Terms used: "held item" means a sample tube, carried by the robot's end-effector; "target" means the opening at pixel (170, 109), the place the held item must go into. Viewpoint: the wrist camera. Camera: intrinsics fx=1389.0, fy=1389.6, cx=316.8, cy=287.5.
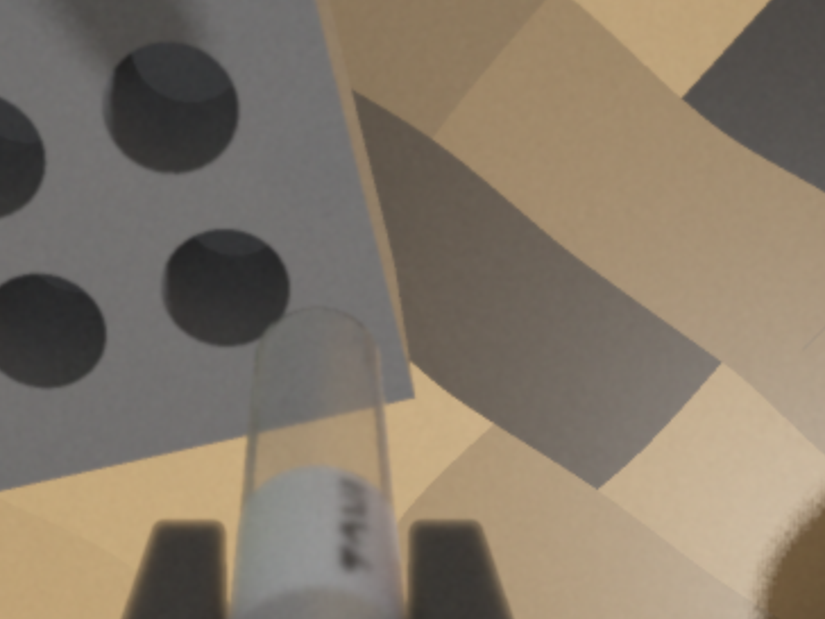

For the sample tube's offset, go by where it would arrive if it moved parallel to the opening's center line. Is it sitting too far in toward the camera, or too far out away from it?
Too far out away from it
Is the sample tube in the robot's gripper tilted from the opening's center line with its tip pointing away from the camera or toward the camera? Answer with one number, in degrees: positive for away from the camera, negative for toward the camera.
1
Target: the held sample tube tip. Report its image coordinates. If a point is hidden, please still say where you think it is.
(317, 359)
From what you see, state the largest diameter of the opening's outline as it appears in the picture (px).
138 px
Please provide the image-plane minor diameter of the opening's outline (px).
130 px
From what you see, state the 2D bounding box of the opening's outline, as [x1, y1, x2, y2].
[102, 42, 238, 173]
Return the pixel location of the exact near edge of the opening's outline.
(176, 42)
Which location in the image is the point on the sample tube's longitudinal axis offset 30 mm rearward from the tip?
(317, 554)
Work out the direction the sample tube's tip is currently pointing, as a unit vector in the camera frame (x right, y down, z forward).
[0.00, -0.39, 0.92]
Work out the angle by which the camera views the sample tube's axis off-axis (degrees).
26 degrees
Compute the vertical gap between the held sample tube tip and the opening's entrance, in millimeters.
23 mm
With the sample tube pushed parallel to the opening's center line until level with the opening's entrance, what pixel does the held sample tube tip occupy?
(314, 256)
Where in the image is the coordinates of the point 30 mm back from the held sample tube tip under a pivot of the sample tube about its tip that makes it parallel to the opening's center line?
(322, 562)
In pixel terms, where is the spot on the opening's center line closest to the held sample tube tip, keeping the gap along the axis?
(147, 191)
